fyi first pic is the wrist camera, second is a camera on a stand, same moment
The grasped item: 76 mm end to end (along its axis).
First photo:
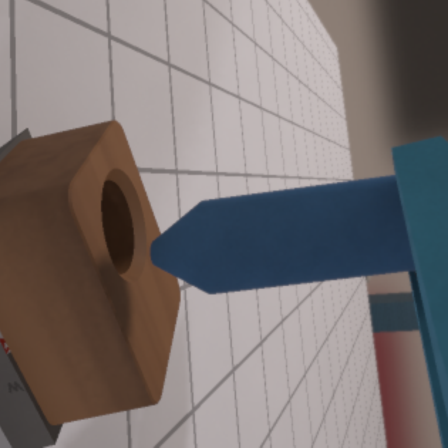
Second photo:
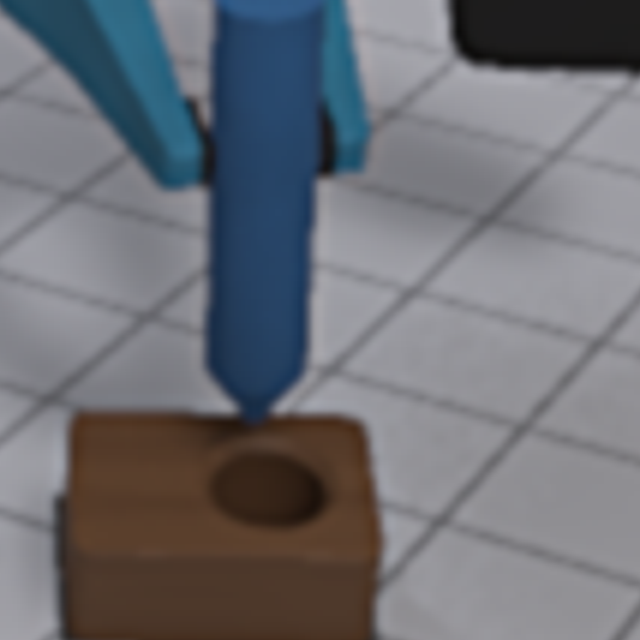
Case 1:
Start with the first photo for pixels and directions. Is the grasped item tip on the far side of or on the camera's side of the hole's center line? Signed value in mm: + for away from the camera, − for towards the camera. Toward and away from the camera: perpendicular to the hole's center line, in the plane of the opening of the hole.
-6
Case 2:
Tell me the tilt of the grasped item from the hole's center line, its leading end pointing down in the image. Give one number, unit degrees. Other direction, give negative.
-5
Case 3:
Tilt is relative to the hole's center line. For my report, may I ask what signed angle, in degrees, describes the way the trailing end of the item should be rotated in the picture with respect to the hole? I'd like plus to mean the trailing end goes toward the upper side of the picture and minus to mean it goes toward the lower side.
+5°
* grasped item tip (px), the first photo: (154, 253)
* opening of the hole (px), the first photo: (125, 224)
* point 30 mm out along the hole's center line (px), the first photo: (276, 191)
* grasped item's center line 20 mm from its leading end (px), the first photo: (263, 239)
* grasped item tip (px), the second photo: (254, 413)
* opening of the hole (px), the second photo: (269, 481)
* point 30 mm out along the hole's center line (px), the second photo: (286, 335)
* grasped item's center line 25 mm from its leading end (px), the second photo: (259, 284)
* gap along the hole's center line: 7 mm
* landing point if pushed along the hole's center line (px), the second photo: (250, 444)
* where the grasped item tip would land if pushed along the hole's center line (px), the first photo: (118, 260)
